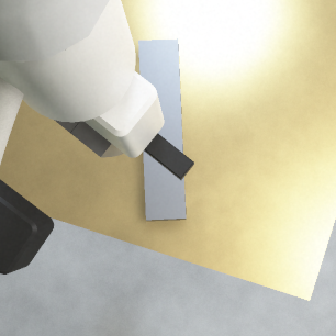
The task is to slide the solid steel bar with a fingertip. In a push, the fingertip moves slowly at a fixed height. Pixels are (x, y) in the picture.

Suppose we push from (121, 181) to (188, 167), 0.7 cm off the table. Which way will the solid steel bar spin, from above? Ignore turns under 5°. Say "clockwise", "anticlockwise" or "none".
anticlockwise
